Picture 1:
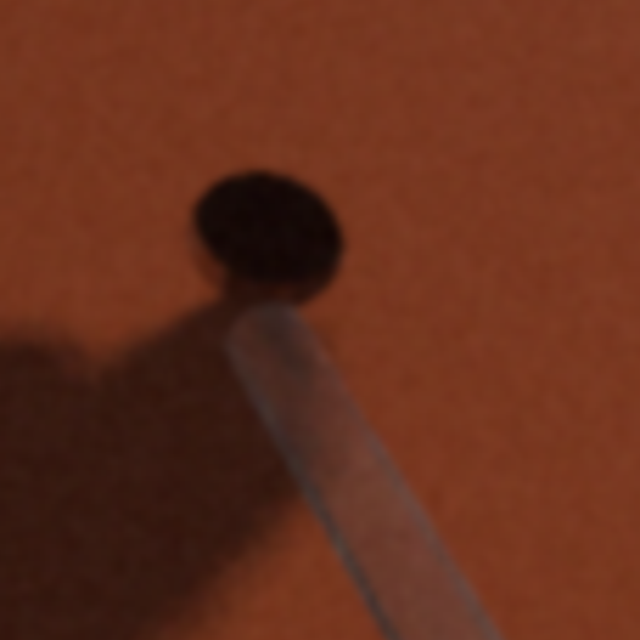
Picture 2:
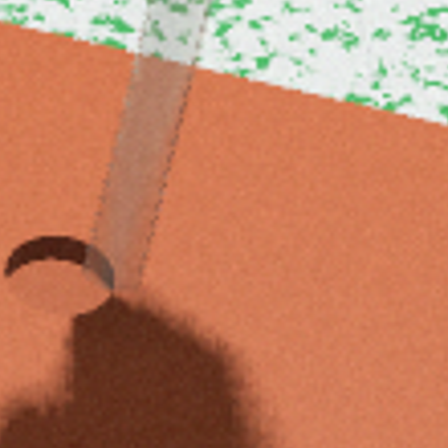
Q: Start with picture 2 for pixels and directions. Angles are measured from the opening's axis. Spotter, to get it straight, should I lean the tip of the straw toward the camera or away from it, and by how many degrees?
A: Away from the camera, 20.8°
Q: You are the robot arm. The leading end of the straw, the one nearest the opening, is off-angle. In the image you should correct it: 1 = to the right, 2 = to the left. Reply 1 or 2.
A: 1
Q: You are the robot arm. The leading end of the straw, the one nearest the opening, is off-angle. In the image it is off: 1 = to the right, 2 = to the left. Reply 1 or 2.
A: 2
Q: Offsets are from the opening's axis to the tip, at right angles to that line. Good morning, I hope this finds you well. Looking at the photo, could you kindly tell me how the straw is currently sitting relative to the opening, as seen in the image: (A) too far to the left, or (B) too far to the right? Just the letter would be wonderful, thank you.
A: B
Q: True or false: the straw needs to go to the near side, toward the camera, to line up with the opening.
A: False
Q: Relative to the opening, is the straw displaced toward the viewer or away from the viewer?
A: Toward the viewer
